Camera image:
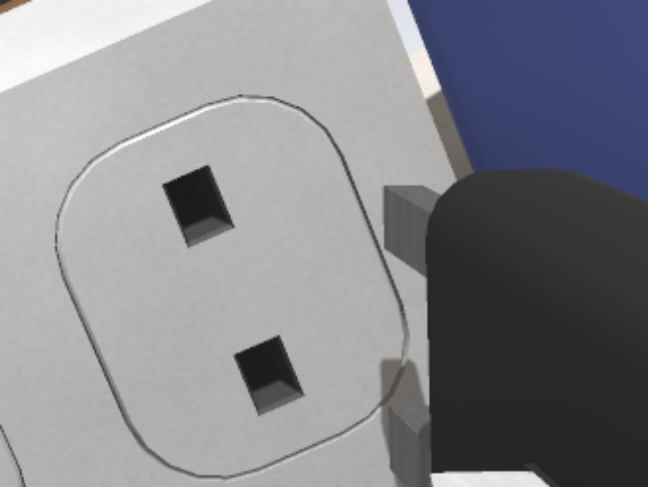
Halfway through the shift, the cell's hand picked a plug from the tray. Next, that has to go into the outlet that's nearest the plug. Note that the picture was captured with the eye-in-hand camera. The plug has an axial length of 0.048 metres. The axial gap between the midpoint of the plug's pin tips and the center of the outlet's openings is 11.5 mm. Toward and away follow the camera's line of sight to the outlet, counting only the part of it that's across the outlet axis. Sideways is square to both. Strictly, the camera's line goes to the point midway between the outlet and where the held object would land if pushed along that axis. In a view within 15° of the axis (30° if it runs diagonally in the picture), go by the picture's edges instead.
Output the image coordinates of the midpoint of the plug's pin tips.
[403, 324]

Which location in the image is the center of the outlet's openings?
[234, 291]

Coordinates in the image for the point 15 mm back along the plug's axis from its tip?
[509, 410]

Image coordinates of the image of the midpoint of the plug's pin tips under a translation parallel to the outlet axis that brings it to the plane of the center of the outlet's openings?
[341, 267]

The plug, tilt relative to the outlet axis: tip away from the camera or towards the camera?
away

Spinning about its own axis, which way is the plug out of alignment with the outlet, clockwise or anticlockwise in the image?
It's out clockwise.

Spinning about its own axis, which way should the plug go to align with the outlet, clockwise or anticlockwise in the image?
It should go anticlockwise.

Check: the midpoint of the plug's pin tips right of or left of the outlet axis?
right

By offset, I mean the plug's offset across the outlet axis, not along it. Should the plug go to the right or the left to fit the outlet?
It should go to the left.
